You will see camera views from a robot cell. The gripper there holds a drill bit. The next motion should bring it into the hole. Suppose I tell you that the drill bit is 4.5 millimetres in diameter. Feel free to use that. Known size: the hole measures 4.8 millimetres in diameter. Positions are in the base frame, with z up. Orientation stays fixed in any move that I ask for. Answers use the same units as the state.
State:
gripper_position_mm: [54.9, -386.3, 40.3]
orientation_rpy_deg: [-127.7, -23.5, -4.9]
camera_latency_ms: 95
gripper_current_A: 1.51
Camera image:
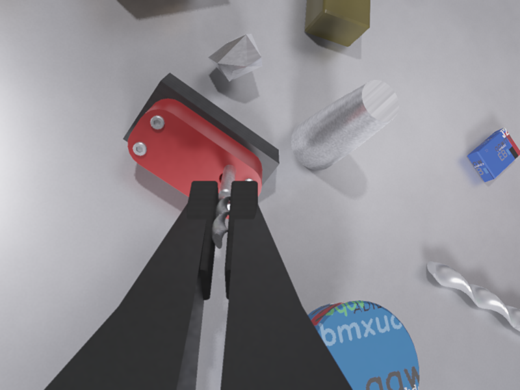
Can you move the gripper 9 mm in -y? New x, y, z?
[54.9, -395.3, 40.3]
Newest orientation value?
[-127.7, -23.5, -4.9]
